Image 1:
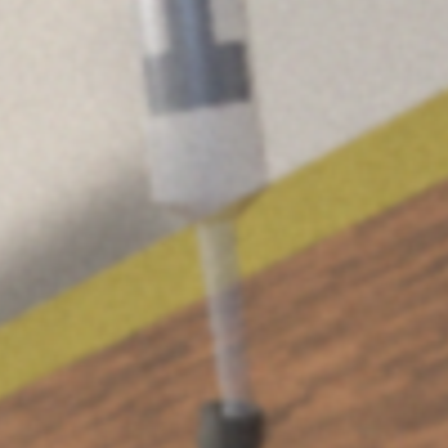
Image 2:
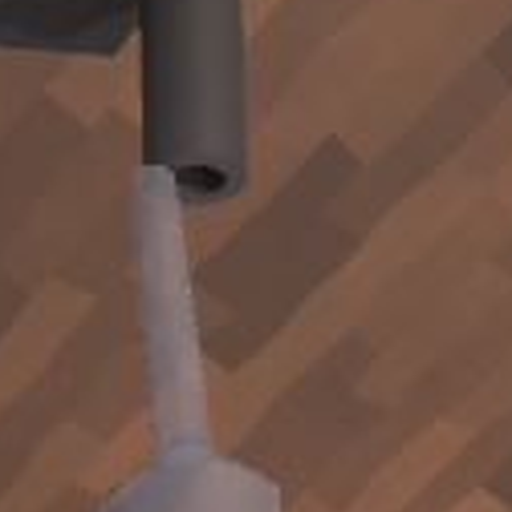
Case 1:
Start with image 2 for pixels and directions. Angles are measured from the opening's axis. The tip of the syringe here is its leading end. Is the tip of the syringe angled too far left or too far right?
Too far left
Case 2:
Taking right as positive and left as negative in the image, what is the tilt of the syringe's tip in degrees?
-4.5°
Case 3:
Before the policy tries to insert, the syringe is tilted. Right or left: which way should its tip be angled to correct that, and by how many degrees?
Right, 4.5 degrees
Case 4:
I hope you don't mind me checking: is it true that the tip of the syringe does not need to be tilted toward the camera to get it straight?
No
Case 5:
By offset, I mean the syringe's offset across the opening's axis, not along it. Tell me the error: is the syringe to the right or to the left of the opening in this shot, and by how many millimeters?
To the left, 3.0 millimeters
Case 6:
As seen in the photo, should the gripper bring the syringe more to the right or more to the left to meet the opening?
It should bring it more to the right.
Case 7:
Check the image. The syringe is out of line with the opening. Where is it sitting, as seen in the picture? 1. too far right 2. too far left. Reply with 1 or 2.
2
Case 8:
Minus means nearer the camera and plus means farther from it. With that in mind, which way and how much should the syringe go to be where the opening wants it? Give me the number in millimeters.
+1.0 mm
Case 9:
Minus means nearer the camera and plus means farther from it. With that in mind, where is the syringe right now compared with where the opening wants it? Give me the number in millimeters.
-1.0 mm
